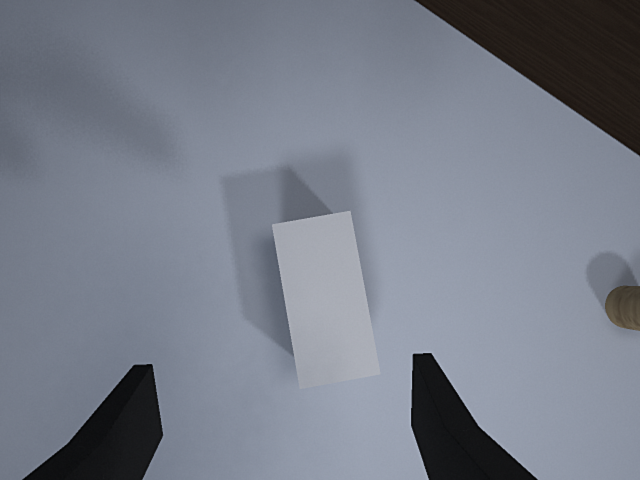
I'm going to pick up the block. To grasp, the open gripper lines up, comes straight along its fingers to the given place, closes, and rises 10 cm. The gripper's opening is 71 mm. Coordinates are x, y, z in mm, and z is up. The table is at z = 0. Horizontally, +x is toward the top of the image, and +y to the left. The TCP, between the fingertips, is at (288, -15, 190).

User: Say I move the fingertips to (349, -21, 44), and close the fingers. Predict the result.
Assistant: It's held firmly, and lifts cleanly.

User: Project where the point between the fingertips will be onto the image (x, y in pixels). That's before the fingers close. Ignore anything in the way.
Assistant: (311, 230)

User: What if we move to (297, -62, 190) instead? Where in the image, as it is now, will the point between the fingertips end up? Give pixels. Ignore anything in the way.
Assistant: (450, 361)
